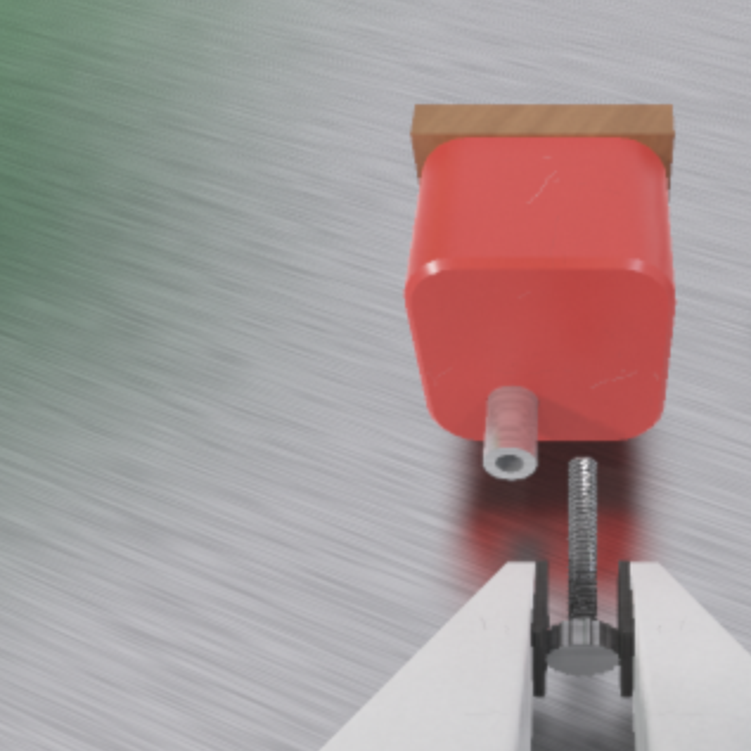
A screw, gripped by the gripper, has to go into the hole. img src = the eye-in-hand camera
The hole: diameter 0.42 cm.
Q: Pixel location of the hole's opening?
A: [509, 463]

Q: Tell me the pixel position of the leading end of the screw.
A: [582, 464]

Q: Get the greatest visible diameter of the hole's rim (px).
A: 29

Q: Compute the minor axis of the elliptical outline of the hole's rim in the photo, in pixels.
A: 18

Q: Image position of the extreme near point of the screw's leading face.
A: [583, 456]

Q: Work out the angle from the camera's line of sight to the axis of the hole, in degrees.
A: 53.3

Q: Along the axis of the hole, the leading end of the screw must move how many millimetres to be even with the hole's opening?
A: 0.1 mm

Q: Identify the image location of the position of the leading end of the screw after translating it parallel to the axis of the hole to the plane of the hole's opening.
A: [582, 463]

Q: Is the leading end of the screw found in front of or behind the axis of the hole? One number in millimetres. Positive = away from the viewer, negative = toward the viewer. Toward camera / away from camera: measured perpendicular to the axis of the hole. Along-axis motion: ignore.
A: -0.5

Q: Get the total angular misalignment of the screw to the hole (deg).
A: 0.0
